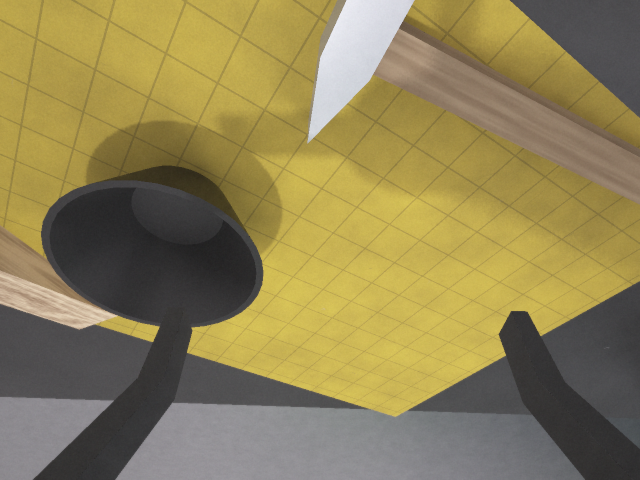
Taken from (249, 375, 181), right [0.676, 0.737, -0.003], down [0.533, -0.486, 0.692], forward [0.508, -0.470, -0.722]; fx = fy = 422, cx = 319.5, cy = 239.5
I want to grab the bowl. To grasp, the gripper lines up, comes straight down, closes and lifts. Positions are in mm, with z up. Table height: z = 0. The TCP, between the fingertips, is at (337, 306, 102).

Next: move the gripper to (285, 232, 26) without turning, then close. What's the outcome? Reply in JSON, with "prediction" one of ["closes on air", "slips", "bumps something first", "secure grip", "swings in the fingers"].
{"prediction": "secure grip"}
